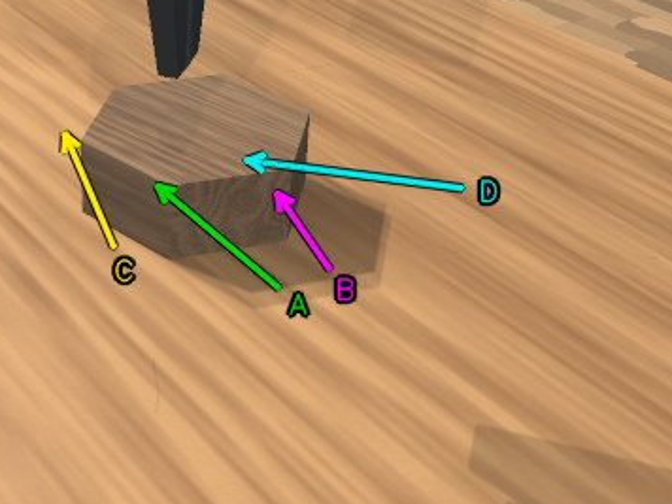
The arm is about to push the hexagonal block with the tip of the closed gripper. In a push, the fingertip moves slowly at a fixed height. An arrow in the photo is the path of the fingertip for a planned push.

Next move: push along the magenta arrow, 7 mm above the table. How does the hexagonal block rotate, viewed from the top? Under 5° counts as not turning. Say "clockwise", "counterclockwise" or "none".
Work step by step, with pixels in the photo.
The push goes from [329, 268] to [277, 193].
In the photo, it goes mostly up.
The center of mass is at [197, 160]. Projected to the push's height, it's at [197, 174].
The push's line passes right of the center of mass.
Pushing up, right of the center of mass, turns it counterclockwise.
Answer: counterclockwise
